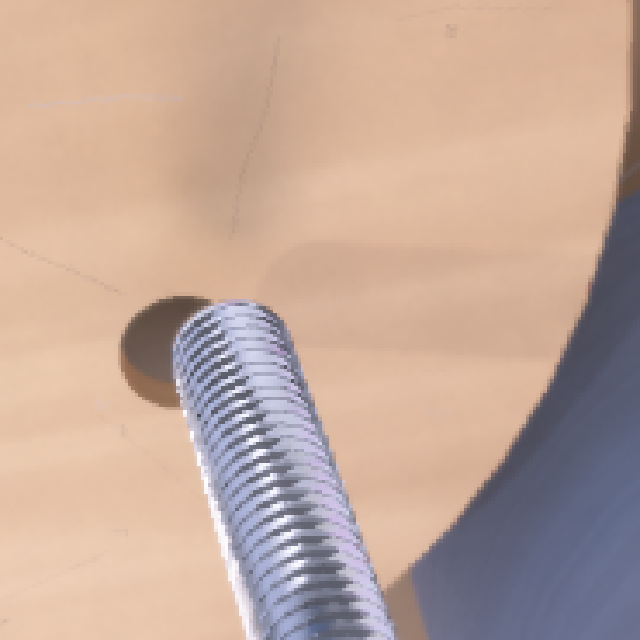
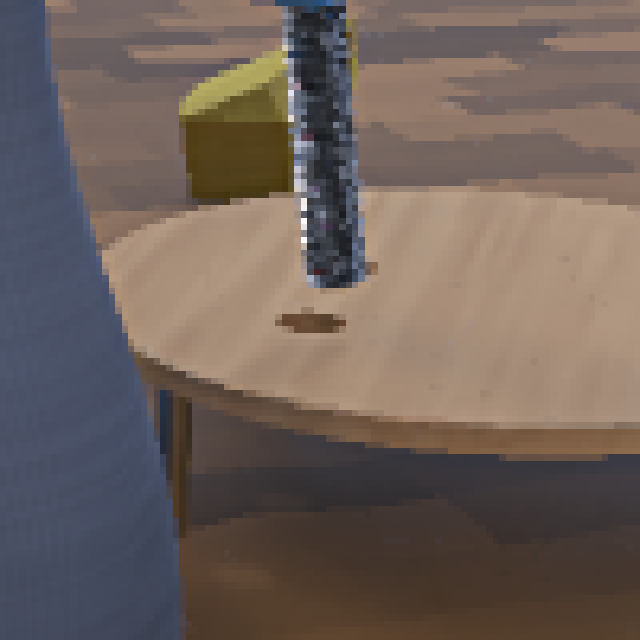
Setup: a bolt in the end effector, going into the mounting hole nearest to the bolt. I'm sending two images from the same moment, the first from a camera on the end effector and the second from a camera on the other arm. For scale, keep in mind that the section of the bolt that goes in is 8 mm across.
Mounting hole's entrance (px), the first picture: [182, 353]
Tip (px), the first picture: [229, 348]
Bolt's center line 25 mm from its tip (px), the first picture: [308, 595]
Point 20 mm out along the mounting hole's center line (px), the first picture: [197, 512]
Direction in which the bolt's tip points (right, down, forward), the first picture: [-0.11, -0.68, 0.72]
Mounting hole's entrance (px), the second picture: [310, 322]
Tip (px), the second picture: [336, 279]
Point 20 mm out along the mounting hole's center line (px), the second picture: [317, 171]
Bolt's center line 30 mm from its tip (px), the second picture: [316, 51]
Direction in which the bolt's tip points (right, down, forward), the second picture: [0.15, 0.93, 0.34]
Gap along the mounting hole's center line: 7 mm
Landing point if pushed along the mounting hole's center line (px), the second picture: [334, 333]
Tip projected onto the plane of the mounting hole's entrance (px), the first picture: [222, 297]

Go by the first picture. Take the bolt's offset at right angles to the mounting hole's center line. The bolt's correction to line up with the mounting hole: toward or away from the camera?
Away

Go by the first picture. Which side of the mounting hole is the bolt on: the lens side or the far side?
the lens side

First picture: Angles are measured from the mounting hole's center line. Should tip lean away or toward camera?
away

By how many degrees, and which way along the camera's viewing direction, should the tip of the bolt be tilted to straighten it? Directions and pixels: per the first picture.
6° away from the camera

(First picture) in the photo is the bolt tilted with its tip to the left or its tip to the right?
left

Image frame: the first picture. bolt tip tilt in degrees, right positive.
-6

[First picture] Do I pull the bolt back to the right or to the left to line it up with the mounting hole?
left

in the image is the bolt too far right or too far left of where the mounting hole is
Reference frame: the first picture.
too far right

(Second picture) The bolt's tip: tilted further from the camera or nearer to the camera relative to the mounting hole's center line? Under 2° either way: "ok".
Further

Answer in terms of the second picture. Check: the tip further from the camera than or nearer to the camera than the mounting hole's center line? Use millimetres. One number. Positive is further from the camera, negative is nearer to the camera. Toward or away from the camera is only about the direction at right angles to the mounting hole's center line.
-4

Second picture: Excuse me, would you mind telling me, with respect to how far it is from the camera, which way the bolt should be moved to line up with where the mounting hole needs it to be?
Farther from the camera
